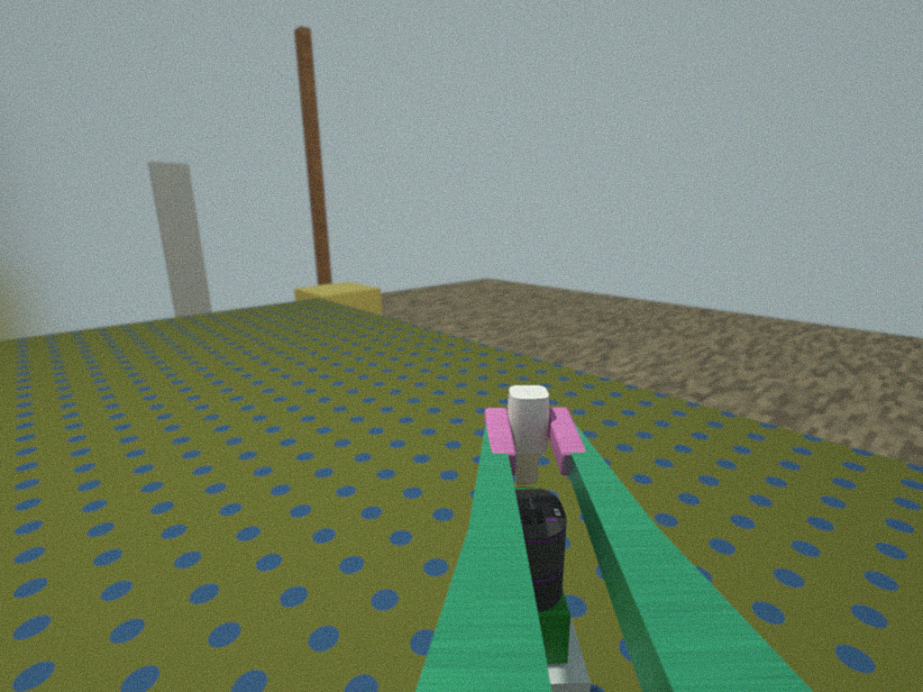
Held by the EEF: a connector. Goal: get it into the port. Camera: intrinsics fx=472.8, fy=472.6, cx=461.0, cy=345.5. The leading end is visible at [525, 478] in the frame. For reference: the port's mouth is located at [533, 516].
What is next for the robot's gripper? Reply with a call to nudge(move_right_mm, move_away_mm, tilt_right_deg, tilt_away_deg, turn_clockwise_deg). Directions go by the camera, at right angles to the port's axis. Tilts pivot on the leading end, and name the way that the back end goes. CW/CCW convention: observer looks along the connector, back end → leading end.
nudge(3.2, -5.5, 0, 0, -1)
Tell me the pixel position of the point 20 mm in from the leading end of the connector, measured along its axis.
[527, 425]
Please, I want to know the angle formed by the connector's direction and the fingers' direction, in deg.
93.9
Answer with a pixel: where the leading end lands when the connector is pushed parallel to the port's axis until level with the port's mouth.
[524, 506]
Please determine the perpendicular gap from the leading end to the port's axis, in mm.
6.4
